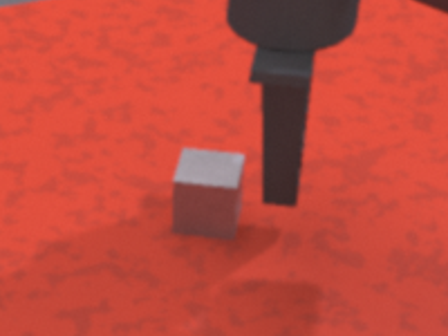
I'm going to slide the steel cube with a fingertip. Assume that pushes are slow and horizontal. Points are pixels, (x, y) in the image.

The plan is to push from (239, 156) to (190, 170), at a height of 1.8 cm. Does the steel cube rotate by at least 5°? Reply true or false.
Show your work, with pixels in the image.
In the image, it goes mostly left.
The center of mass is at (208, 193). Projected to the push's height, it's at (208, 187).
The push's line passes above the center of mass.
Pushing left, above the center of mass, turns it counterclockwise.
Answer: true
